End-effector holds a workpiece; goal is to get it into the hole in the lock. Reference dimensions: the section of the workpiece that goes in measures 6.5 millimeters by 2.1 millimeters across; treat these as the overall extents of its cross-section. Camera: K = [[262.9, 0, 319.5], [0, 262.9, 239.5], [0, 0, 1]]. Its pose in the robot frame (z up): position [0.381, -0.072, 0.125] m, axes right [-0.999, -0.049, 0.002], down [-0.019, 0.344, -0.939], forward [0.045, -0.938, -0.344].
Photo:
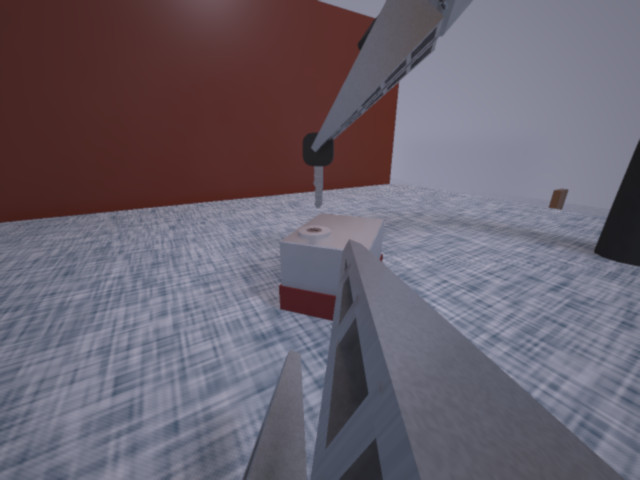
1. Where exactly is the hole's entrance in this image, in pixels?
(314, 230)
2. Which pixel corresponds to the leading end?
(318, 207)
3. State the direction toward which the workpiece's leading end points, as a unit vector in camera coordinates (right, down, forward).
[0.00, 0.94, 0.34]
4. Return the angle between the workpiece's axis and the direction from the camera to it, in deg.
77°
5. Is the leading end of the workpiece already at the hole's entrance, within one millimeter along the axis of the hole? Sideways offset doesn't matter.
no
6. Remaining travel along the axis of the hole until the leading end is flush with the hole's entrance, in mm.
18.1 mm
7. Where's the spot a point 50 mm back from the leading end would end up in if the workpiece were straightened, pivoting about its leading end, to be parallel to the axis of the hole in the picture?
(318, 137)
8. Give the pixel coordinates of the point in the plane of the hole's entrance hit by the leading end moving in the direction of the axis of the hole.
(318, 230)
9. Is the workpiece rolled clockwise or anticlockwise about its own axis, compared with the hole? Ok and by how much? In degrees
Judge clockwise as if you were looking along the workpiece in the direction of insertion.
Can't tell exactly from this view: somewhere between 14° clockwise and 40° anticlockwise. A closer look or another angle would help.
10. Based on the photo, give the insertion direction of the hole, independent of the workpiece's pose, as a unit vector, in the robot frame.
[0.00, 0.00, -1.00]
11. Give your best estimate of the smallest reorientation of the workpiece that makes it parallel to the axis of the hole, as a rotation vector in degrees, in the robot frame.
[0, 0, 0]
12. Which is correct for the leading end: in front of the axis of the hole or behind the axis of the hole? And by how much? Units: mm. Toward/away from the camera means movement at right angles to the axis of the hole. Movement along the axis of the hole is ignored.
Unclear from this view: probably between 8.0 mm in front and 4.0 mm behind. I'd look again from closer, or from another side.
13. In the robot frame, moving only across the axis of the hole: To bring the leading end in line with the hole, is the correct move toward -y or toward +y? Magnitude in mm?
Unclear from this view: probably between 4.0 mm -y and 7.0 mm +y. A closer look or another angle would help.
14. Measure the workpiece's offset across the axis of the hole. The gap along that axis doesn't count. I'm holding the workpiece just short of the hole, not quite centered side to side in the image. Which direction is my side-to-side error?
Rightward.
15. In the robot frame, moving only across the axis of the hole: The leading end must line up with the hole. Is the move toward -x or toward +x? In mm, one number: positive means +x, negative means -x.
3.1
